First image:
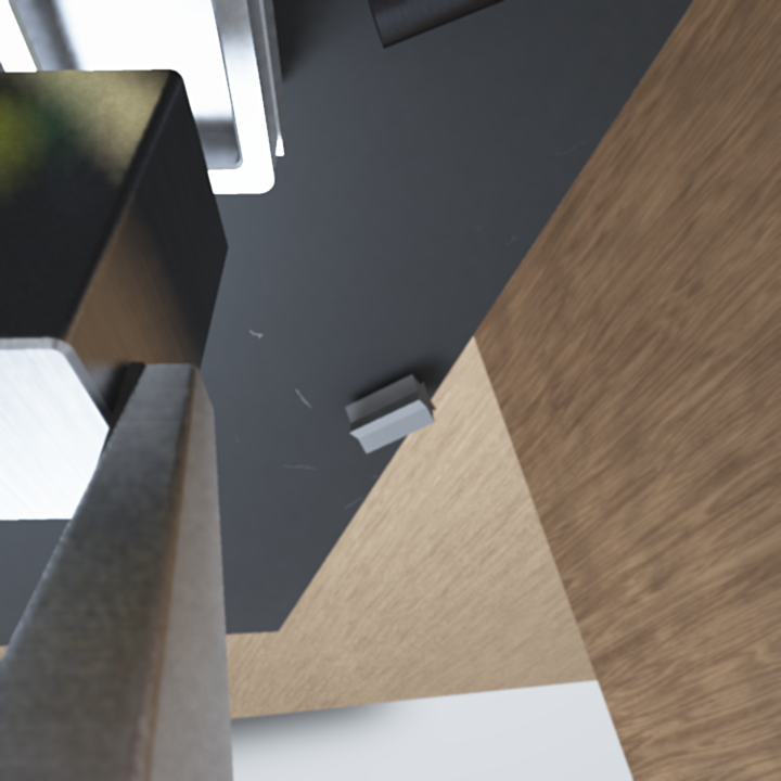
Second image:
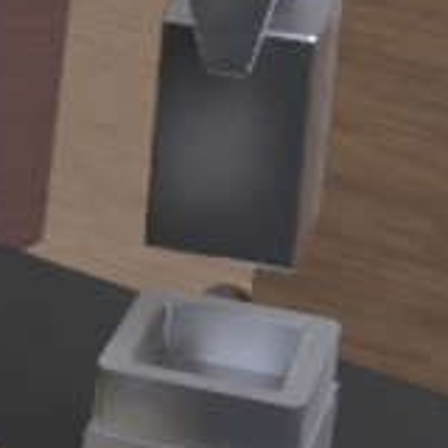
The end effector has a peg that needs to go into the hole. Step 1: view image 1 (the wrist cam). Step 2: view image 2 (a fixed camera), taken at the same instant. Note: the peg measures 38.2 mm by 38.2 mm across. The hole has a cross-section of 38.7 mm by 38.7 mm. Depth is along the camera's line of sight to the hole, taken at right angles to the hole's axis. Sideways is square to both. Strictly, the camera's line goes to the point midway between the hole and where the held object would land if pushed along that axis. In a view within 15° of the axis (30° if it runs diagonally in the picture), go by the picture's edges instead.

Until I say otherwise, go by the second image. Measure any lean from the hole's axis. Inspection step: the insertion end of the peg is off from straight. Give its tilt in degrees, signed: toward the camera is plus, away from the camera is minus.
-1.8°
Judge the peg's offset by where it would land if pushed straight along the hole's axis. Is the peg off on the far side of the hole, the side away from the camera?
Yes
